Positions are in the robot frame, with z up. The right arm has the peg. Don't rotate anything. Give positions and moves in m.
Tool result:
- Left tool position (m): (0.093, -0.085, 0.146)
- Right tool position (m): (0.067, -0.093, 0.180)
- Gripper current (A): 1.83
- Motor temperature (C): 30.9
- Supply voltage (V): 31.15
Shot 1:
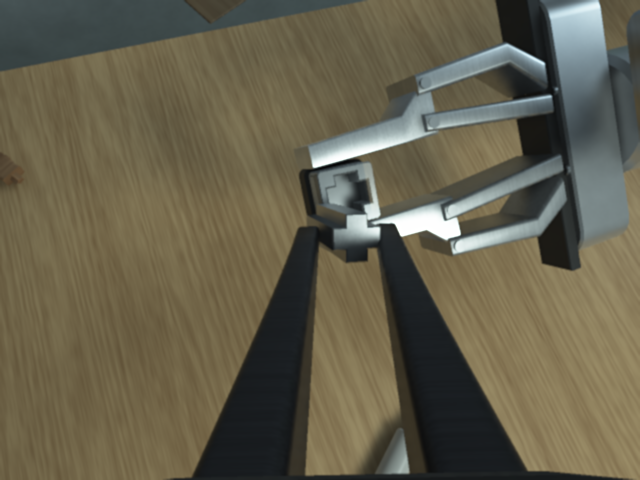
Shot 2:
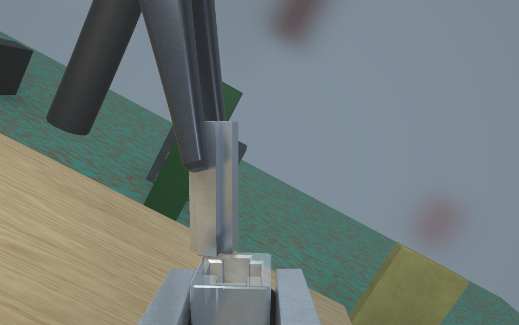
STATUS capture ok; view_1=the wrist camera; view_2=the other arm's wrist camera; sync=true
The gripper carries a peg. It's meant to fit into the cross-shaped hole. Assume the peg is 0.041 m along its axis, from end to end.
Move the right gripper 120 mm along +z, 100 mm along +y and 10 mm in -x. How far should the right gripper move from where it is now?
(-0.010, 0.100, 0.120)
